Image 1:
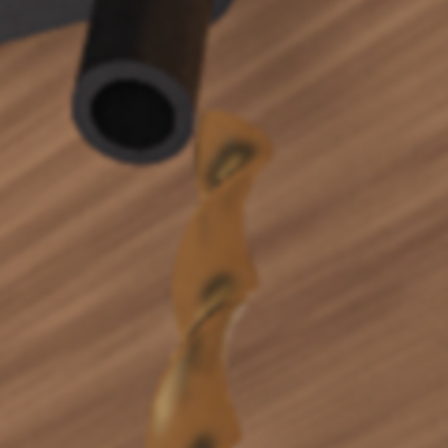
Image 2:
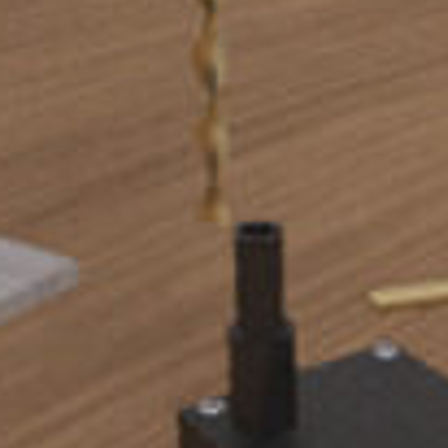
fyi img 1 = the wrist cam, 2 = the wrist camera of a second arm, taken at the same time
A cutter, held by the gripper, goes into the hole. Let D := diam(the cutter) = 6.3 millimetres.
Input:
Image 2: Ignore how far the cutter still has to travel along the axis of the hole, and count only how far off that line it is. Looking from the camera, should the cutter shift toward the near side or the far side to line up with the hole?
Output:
Far side
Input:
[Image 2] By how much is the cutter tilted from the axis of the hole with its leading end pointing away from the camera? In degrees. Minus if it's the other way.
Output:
1
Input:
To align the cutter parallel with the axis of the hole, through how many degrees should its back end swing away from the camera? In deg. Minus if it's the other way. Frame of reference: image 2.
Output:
1
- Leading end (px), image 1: (237, 132)
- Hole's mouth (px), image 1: (132, 115)
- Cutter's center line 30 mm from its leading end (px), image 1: (200, 394)
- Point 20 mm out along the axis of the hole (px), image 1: (102, 279)
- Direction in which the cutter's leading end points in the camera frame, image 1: [0.00, -0.76, 0.65]
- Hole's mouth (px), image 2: (258, 230)
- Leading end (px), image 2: (214, 222)
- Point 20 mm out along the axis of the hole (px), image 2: (255, 135)
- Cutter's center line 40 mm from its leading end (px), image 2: (208, 23)
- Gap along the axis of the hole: 3 mm
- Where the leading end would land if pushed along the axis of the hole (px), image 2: (215, 236)
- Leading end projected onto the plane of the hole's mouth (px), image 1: (240, 109)
